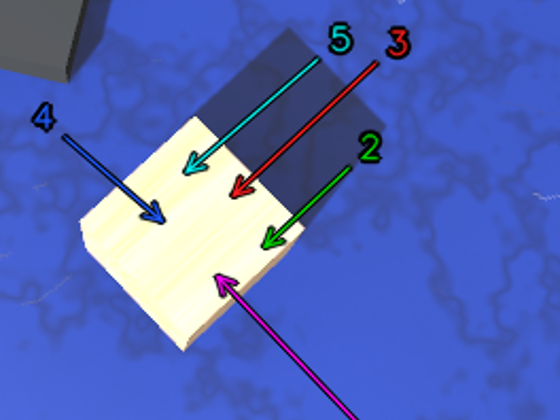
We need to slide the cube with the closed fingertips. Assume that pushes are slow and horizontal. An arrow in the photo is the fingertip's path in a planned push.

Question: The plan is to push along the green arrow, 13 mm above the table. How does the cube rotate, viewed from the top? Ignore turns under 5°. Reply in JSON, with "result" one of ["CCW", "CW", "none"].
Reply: {"result": "CW"}
